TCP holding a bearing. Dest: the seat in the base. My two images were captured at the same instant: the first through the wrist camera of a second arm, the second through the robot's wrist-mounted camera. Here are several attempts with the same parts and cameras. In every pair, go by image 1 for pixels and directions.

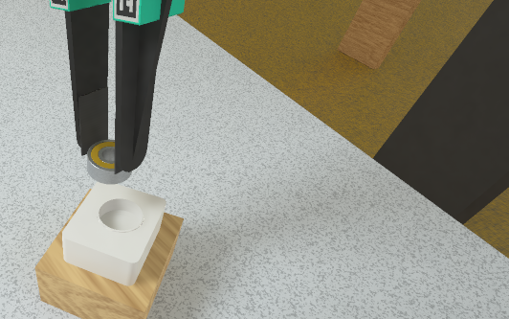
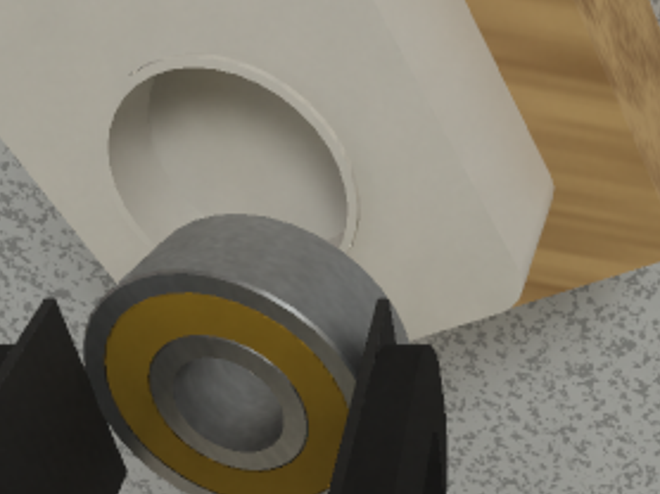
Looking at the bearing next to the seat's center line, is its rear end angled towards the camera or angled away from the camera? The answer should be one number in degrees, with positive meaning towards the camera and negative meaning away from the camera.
4
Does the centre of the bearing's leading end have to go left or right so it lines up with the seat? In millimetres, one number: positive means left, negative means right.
-11
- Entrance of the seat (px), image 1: (120, 213)
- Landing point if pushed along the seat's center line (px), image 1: (107, 199)
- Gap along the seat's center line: 30 mm

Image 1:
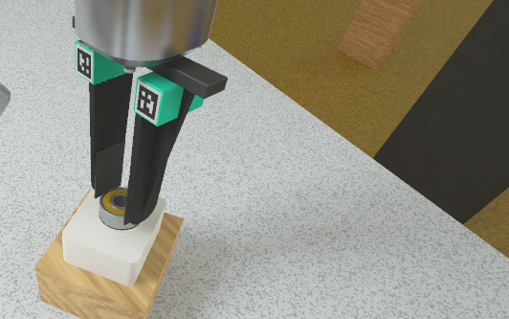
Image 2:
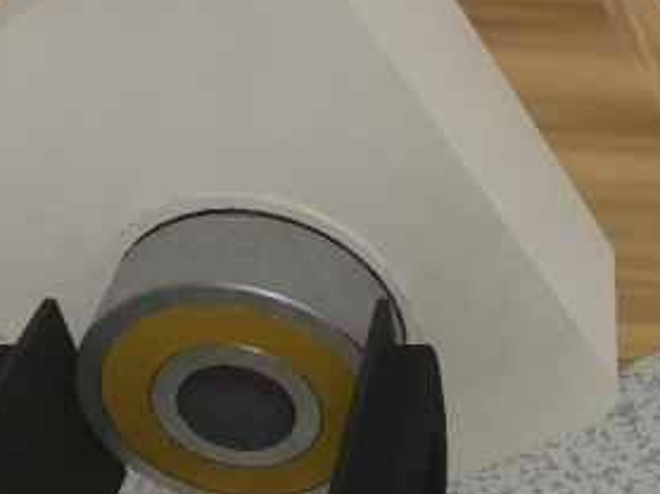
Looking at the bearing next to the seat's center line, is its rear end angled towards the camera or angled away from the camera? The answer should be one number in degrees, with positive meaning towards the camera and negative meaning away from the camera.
-2
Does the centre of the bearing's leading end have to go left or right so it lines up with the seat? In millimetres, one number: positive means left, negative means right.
0
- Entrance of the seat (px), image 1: (120, 213)
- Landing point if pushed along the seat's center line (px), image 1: (120, 214)
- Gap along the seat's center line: 1 mm
